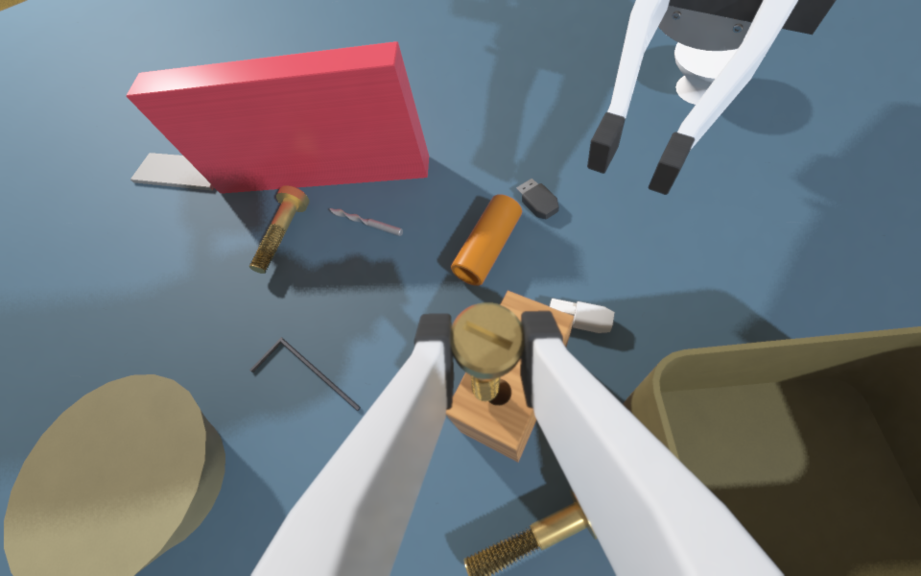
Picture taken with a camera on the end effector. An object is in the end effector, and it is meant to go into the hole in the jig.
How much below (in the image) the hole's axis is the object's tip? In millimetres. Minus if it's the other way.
-1
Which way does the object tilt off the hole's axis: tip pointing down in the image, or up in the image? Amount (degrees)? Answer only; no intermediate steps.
Up, 1.1°
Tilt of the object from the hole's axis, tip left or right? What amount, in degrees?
Left, 5.5°
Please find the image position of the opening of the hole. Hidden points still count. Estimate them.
(498, 392)
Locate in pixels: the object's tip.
(484, 388)
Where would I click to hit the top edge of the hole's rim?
(497, 378)
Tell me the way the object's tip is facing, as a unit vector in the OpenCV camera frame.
[0.04, 0.44, 0.90]
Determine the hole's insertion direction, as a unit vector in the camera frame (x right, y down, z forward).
[0.14, 0.46, 0.88]
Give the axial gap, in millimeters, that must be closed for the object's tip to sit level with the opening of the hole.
Hard to tell when looking along the axis: probably 0 to 9 mm. A side view would help.
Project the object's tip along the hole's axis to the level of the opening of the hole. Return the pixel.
(485, 391)
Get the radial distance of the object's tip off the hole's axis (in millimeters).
6 mm
